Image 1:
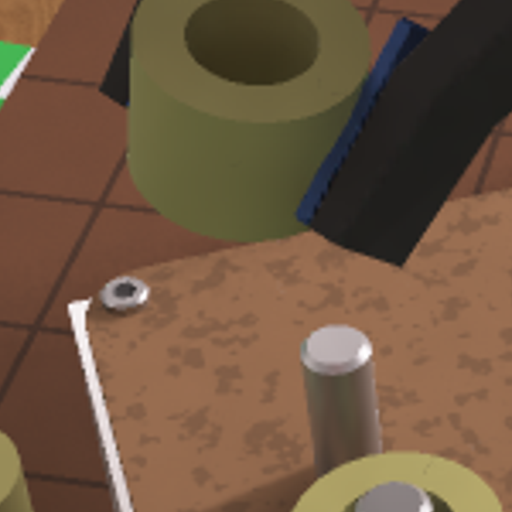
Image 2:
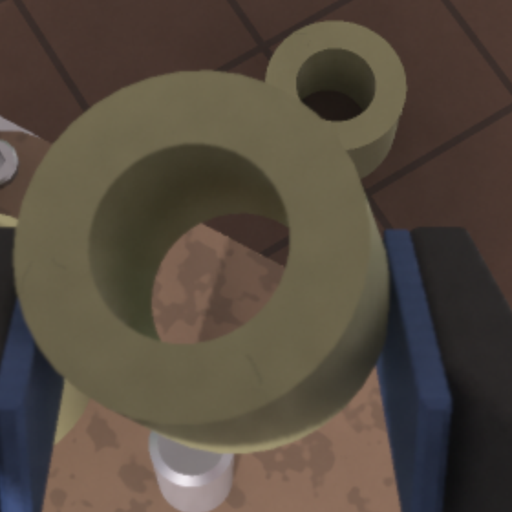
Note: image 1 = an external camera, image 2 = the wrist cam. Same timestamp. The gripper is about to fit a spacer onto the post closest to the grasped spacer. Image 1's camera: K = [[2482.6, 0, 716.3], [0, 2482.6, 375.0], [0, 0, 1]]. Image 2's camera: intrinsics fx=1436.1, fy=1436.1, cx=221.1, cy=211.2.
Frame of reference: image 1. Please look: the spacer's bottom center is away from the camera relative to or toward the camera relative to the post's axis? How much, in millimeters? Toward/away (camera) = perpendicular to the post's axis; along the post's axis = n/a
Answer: 0 mm

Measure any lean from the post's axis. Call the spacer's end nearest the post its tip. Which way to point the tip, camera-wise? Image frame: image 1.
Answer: Toward the camera.

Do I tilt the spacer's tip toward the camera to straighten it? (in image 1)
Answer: Yes.
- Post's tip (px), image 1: (334, 344)
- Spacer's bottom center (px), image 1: (242, 161)
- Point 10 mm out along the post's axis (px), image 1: (326, 276)
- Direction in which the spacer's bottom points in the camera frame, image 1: [-0.20, 0.64, 0.75]
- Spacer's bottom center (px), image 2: (237, 297)
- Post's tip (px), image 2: (191, 441)
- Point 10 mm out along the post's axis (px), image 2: (189, 421)
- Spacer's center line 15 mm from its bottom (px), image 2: (193, 248)
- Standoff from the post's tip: 27 mm
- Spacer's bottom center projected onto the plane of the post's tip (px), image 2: (234, 378)
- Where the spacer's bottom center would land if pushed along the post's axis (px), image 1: (271, 355)
